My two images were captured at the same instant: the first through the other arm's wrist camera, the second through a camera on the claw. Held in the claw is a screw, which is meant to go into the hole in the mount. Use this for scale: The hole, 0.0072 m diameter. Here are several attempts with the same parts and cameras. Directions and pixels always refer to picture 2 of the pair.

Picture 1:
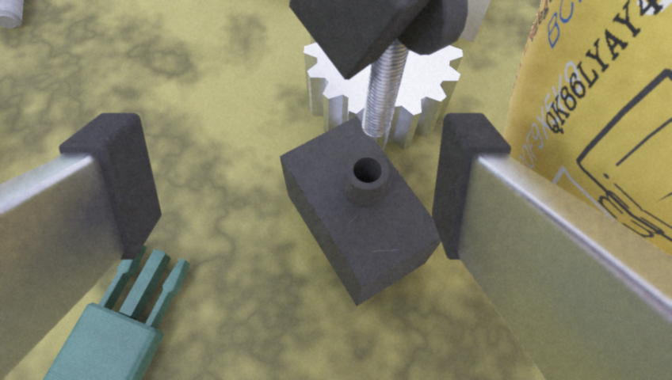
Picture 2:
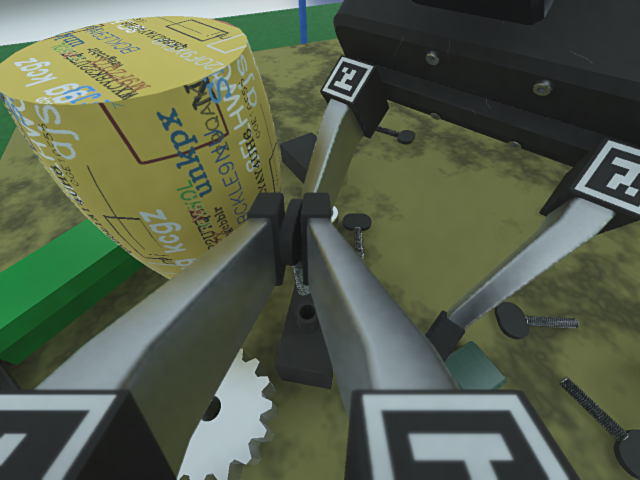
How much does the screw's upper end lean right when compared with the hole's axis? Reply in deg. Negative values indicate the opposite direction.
-2
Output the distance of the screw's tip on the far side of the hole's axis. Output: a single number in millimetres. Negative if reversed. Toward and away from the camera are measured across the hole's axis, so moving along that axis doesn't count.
0.2
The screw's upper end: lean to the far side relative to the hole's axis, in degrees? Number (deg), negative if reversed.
0

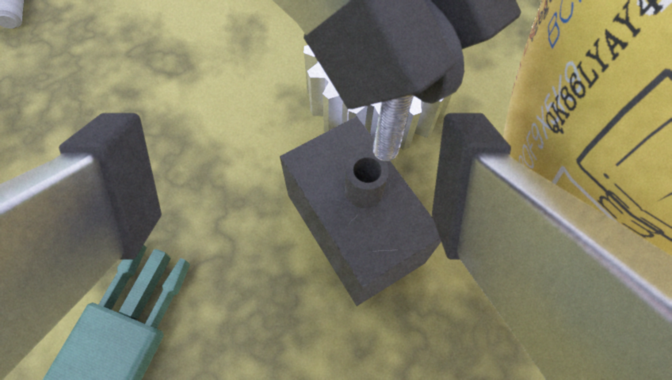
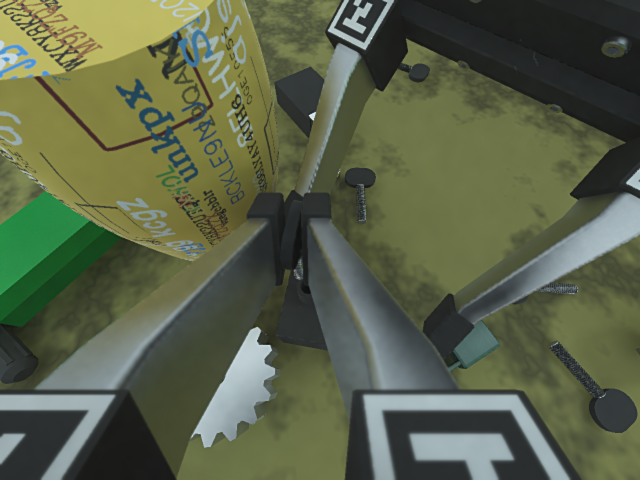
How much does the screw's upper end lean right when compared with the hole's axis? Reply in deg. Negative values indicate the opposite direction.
0
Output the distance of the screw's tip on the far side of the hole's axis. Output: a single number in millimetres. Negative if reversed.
2.7
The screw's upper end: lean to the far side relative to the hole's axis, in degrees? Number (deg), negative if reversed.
0
